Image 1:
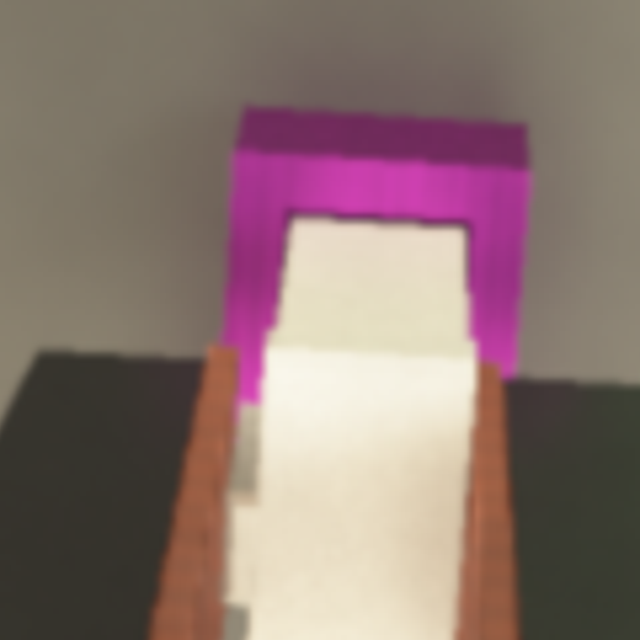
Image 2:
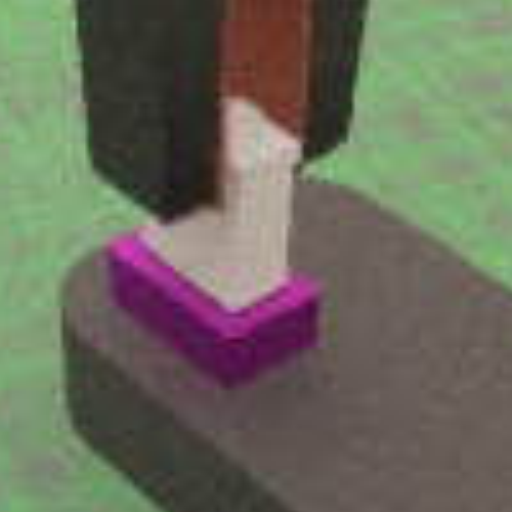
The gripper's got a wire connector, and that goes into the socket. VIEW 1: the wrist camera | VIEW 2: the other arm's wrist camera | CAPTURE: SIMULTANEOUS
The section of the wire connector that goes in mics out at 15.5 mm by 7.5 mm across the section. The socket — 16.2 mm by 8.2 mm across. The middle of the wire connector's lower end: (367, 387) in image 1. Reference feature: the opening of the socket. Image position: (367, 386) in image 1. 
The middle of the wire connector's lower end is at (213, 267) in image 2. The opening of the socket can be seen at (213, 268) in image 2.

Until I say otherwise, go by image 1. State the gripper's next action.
It's lined up and straight, so guide it straight in.
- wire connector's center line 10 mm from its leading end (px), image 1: (362, 474)
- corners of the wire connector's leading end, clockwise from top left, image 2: (143, 247), (194, 223), (284, 287), (232, 314)
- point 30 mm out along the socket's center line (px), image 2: (219, 17)
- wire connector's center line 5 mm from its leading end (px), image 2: (213, 229)
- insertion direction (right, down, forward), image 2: [-0.04, 0.71, 0.71]
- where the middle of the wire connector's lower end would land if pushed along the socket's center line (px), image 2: (213, 268)
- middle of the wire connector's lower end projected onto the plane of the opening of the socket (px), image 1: (367, 386)

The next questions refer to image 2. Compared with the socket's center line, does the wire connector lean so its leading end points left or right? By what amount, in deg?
0.0°
